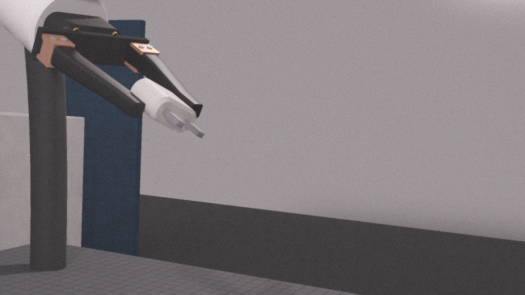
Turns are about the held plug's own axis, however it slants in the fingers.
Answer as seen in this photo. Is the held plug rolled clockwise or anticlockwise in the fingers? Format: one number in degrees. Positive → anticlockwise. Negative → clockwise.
-21
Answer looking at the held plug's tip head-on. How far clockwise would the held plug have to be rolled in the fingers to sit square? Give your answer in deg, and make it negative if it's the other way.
-21
